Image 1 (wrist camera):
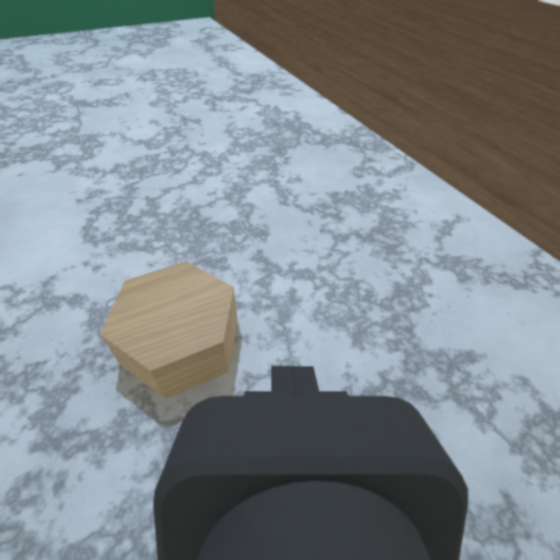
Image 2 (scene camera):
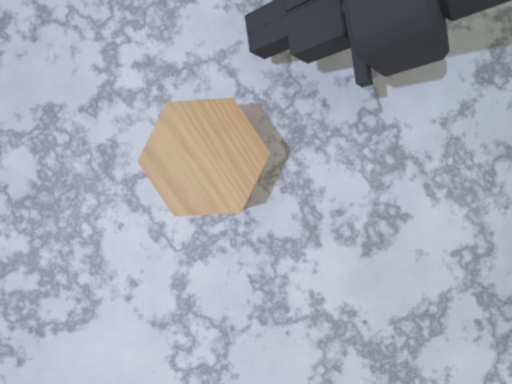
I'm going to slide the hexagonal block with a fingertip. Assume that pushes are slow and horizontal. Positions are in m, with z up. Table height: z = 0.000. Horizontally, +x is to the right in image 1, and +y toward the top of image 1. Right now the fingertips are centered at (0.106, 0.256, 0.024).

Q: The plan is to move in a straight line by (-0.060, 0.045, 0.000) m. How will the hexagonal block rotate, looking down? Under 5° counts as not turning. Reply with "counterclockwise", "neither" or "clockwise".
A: counterclockwise

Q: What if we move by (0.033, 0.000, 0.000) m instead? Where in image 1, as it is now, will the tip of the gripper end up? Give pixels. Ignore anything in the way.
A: (357, 380)

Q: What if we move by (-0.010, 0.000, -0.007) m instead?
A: (271, 385)

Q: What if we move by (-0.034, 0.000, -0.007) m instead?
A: (224, 385)

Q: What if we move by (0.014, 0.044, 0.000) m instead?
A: (314, 308)
